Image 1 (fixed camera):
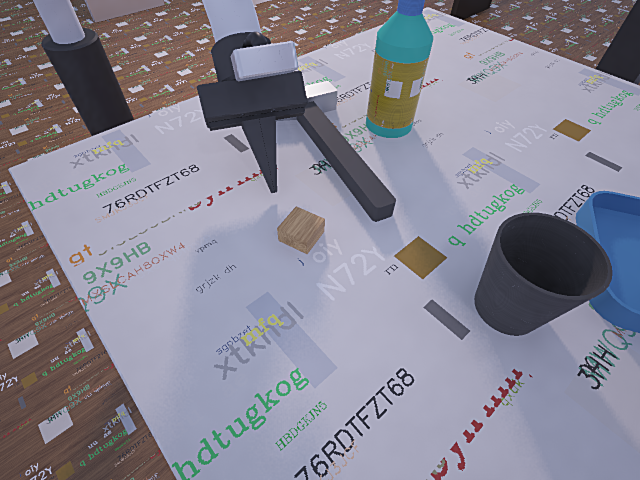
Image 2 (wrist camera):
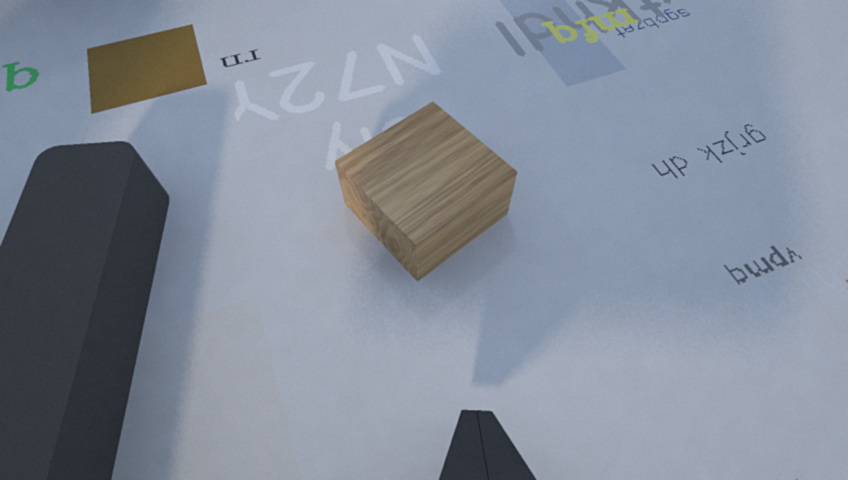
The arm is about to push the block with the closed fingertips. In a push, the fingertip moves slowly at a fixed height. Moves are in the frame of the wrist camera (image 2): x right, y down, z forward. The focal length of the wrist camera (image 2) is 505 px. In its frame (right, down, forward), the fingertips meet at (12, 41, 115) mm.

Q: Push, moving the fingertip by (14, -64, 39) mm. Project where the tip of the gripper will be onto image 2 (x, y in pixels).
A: (507, 164)

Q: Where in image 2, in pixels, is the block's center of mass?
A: (425, 188)

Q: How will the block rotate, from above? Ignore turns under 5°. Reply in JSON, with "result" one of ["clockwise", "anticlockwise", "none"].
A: {"result": "anticlockwise"}

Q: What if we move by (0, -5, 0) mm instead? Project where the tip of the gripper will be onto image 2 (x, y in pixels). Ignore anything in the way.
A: (475, 400)
